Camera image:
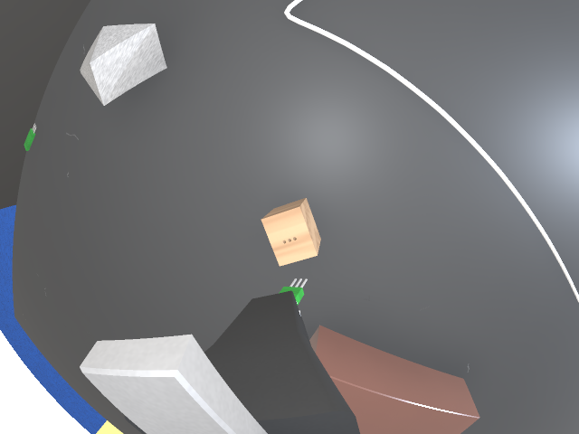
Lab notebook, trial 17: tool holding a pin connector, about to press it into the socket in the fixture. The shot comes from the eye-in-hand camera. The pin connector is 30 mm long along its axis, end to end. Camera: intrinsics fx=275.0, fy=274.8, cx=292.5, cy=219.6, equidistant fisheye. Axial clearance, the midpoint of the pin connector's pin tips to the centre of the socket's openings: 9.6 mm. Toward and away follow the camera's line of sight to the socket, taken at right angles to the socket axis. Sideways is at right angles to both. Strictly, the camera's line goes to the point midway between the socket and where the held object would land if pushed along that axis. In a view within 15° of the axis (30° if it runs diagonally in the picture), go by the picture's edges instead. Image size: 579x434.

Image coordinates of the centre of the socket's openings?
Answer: (289, 240)

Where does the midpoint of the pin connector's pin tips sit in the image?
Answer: (301, 279)

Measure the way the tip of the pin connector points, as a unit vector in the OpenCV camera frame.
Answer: [0.41, -0.44, 0.80]

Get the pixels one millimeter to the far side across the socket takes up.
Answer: 2.1

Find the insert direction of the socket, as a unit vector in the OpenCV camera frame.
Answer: [0.16, -0.24, 0.96]

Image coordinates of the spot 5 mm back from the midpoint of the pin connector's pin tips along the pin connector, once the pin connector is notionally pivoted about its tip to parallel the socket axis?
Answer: (299, 284)

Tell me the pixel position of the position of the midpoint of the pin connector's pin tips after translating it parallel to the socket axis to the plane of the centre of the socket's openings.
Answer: (303, 270)

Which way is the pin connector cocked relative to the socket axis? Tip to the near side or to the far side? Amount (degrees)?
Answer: near side, 18°

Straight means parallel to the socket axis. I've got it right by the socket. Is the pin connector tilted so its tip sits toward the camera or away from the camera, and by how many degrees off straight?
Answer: Tip toward the camera, 18°

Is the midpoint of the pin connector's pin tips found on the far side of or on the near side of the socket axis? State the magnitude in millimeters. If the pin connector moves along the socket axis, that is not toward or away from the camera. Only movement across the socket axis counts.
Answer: far side, 11.0 mm

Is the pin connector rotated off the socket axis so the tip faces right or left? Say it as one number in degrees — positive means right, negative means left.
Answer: 9

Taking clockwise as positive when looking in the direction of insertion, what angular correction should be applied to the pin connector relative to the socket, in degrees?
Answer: -8°

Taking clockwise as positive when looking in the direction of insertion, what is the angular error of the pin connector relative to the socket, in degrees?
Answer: 8°

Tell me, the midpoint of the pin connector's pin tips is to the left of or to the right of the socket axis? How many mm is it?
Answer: right, 11.3 mm

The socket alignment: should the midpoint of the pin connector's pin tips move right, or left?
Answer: left
